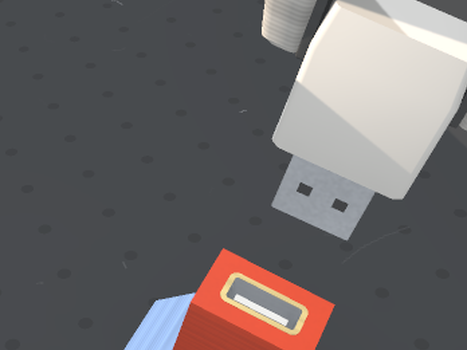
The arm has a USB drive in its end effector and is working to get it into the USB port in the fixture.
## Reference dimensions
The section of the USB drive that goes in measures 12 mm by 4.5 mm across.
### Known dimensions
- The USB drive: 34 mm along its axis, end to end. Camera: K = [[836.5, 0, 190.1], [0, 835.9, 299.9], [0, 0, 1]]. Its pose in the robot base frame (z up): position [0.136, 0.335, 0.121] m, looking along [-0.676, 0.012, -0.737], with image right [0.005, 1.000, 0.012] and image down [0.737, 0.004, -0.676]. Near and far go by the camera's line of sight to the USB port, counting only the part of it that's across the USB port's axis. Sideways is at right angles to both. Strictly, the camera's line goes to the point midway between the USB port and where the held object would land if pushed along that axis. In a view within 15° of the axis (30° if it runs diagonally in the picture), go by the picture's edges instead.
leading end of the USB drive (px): (312, 214)
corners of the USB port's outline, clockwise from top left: (236, 276), (303, 310), (293, 331), (225, 296)
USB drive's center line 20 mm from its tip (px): (365, 109)
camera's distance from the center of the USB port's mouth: 13.8 cm
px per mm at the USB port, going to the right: 6.1
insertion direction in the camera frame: [-0.22, 0.59, 0.78]
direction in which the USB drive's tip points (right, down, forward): [-0.22, 0.59, 0.78]
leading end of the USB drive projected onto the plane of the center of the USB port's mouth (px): (268, 302)
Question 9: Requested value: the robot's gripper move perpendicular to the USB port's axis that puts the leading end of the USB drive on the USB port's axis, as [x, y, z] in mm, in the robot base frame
[0.2, -0.7, 0.1]
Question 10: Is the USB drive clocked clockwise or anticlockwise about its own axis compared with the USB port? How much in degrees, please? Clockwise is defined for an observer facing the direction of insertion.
3° anticlockwise
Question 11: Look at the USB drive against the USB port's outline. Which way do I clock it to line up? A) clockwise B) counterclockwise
A
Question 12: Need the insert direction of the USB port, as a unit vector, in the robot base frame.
[-0.09, -0.21, -0.97]
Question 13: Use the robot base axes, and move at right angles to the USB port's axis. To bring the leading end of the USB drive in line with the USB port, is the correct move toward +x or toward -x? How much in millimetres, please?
0.2 mm +x
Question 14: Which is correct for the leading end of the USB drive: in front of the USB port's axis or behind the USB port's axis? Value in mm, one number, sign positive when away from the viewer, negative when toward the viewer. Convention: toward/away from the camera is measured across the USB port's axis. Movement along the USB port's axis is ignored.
0.5
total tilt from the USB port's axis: 0°
